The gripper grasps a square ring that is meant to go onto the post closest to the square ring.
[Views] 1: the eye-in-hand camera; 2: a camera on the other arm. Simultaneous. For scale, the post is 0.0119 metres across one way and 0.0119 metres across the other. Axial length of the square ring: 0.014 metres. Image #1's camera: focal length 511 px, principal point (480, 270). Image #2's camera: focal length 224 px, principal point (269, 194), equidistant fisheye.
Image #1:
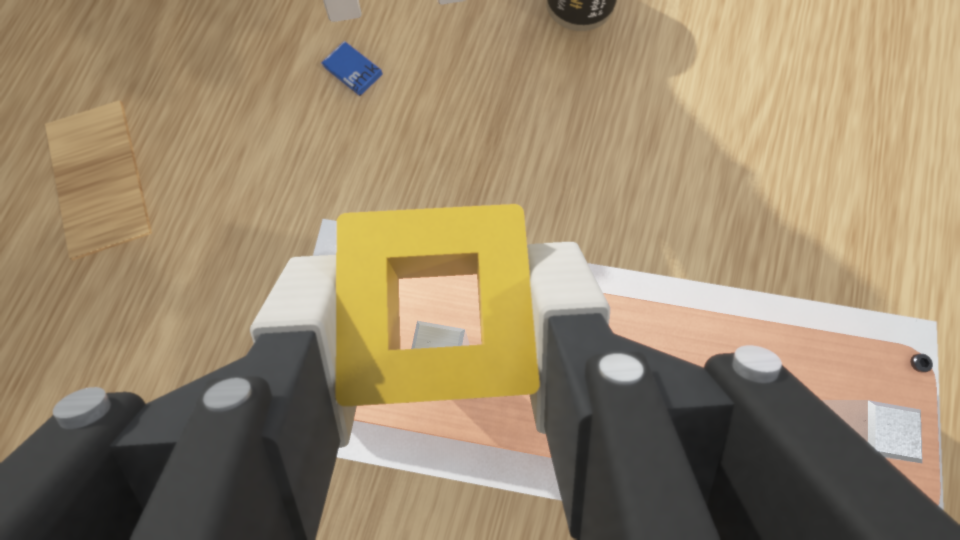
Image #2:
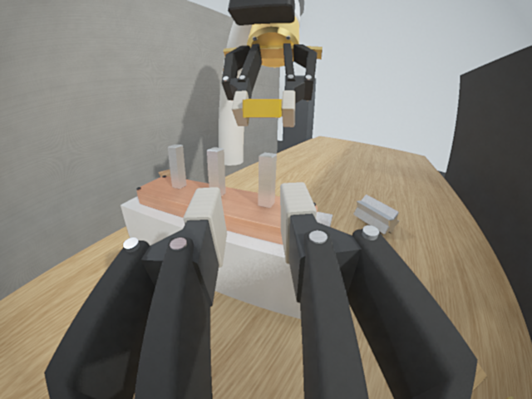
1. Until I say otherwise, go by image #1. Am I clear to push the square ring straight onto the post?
Not yet. Turn the square ring 14 degrees clockwise, as seen from its tail end. Move the square ring 4 mm to the left and 3 mm toward the bottom of the picture. Then slide it straight on.
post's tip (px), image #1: (435, 348)
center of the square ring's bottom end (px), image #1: (439, 315)
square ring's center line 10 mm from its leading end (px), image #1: (436, 305)
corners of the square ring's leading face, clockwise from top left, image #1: (356, 241), (515, 232), (529, 394), (357, 406)
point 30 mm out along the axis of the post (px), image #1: (420, 333)
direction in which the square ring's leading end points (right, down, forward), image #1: [-0.02, 0.25, 0.97]
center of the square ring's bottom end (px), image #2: (264, 116)
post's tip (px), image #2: (268, 154)
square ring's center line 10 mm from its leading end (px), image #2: (264, 104)
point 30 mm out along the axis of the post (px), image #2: (269, 119)
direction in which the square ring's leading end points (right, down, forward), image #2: [0.00, 0.91, 0.40]
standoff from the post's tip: 33 mm
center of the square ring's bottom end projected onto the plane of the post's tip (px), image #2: (263, 154)
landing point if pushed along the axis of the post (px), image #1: (451, 336)
